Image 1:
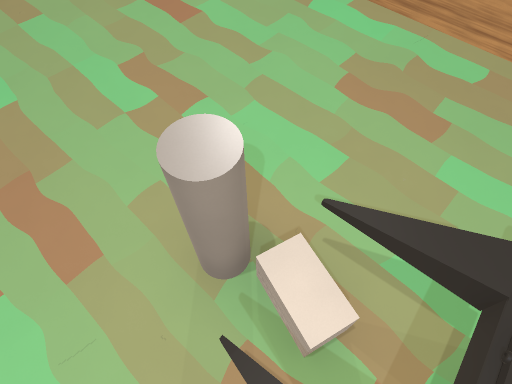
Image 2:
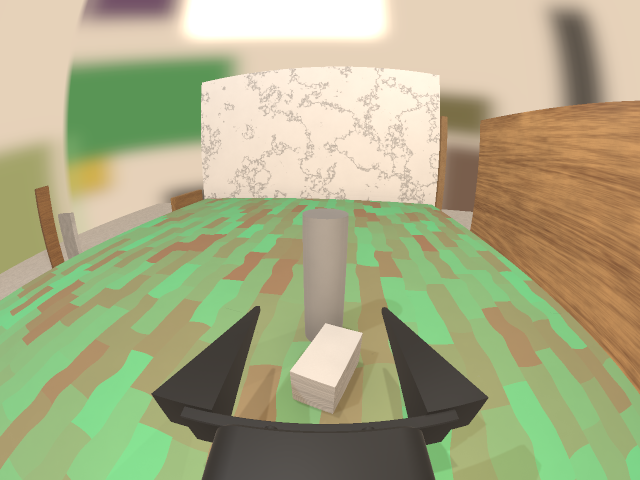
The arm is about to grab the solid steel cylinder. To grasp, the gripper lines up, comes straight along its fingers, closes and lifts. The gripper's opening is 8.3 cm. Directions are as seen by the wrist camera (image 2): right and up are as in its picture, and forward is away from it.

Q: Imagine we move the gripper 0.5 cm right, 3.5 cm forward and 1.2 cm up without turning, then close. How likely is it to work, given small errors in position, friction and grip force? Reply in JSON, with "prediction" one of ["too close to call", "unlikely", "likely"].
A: {"prediction": "too close to call"}

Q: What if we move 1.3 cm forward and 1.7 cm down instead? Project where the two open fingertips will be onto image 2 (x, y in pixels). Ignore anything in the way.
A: (265, 325) and (376, 326)

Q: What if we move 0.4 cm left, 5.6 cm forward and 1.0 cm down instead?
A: (270, 302) and (362, 303)
